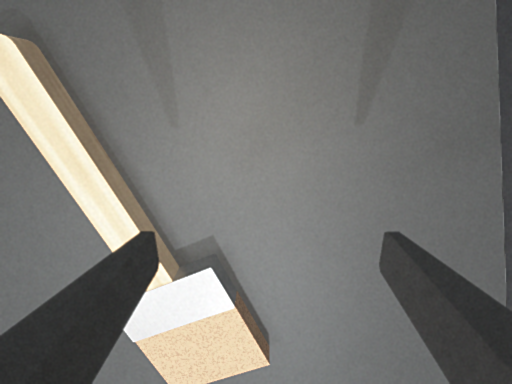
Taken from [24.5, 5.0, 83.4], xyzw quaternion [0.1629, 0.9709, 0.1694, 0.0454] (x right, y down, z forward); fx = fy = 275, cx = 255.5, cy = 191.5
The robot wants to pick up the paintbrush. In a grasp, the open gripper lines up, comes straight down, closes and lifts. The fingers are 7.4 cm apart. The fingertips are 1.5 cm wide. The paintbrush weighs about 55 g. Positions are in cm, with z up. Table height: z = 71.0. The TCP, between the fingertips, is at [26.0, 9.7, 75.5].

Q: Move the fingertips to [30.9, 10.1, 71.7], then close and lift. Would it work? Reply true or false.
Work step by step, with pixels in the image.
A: Open fingertips: [100, 239] and [249, 240]
Their height above the table: 0.7 cm
Way in: clear.
The fingers overlap it by 0.5 cm from their tips.
Width at the pads: 2.0 cm
Once gripped, the pads press on it head-on.
Weight: about 55 g
Center of mass: [161, 280], 2.7 cm horizontally from the middle of where it's gripped
The pads can hold that.
Answer: true

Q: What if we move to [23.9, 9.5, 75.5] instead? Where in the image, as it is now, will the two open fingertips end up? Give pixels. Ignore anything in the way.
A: [212, 226] and [447, 226]
